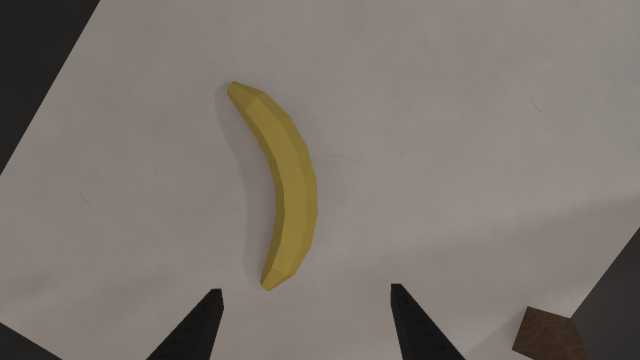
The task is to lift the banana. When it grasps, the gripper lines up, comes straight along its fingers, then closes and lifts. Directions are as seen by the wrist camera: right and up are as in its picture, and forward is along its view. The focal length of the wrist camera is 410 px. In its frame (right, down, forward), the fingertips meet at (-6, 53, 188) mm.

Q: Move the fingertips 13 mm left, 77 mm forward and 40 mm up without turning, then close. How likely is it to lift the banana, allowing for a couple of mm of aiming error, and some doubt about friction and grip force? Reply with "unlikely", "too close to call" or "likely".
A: unlikely

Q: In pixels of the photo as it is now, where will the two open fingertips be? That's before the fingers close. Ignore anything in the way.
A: (231, 201) and (350, 197)

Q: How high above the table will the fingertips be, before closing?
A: 34 mm

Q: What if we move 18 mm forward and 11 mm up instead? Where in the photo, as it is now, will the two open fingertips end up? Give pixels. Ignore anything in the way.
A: (231, 265) and (384, 261)

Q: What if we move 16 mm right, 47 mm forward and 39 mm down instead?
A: (269, 342) and (403, 339)

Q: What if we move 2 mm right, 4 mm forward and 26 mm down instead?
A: (229, 352) and (394, 347)

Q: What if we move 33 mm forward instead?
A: (236, 280) and (379, 276)

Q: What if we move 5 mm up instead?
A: (222, 287) and (390, 282)

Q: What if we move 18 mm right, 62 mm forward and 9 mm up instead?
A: (275, 255) and (402, 251)

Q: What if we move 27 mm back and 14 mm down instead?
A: (206, 353) and (402, 347)
